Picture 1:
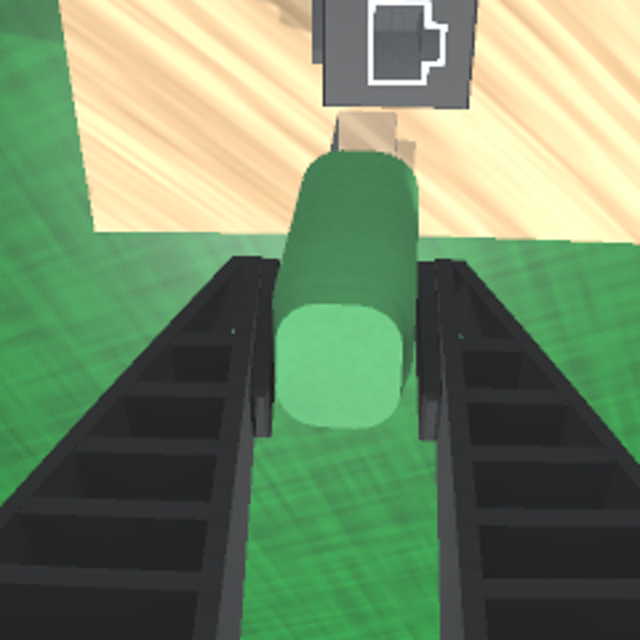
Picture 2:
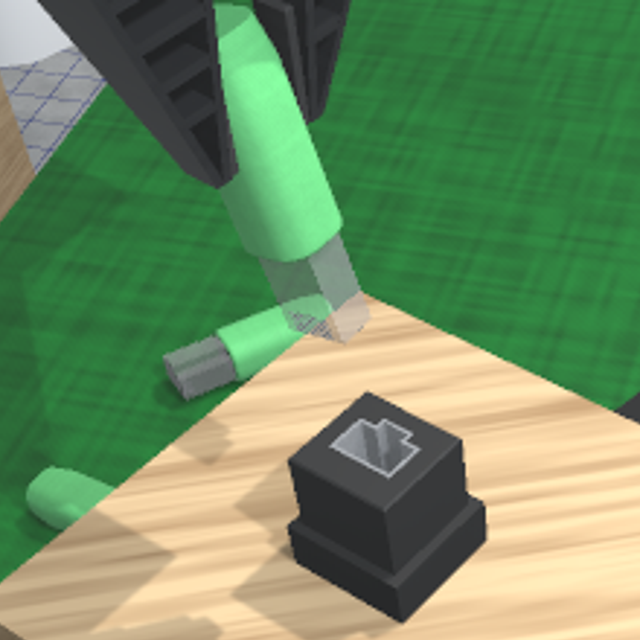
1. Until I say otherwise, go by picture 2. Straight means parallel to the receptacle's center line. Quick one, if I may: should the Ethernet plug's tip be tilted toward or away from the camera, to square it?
Away
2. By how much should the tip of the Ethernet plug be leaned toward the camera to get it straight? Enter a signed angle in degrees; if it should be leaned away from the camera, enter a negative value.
-7°
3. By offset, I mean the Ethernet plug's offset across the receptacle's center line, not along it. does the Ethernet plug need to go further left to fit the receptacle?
no
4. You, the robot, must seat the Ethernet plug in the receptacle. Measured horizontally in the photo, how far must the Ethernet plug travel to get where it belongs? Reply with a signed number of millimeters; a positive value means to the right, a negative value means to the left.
+3 mm
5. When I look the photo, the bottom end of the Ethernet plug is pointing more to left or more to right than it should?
right
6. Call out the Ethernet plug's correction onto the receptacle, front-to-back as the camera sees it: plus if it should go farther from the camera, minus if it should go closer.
+3 mm
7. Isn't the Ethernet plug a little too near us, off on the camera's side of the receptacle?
Yes
